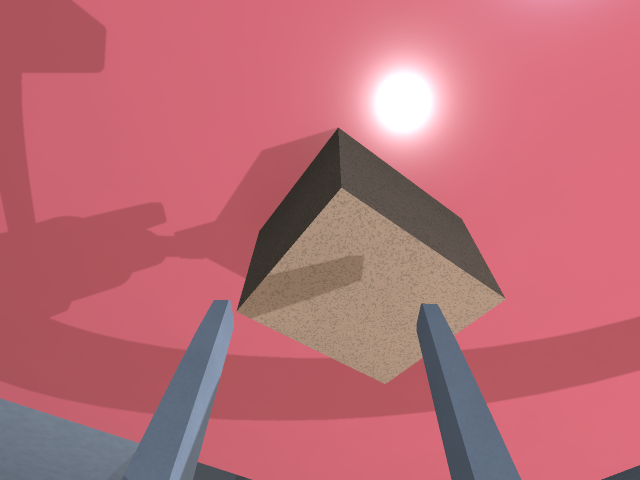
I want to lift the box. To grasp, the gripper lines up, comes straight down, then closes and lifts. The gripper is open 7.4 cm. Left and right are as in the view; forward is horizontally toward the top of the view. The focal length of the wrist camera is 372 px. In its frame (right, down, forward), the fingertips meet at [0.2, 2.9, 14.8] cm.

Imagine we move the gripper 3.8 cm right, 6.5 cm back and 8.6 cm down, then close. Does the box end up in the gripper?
No

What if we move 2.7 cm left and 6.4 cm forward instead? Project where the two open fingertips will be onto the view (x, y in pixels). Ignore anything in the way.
[115, 159] and [360, 163]

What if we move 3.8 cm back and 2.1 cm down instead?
[251, 333] and [398, 336]

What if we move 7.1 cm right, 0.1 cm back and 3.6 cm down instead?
[396, 259] and [553, 262]

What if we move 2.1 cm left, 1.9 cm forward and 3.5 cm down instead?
[197, 223] and [362, 225]

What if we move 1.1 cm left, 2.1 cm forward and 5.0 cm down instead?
[225, 201] and [380, 203]

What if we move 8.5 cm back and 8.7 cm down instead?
[274, 307] and [377, 309]

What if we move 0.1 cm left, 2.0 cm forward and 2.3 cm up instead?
[205, 318] and [439, 322]

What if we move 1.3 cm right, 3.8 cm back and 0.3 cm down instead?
[272, 363] and [433, 366]
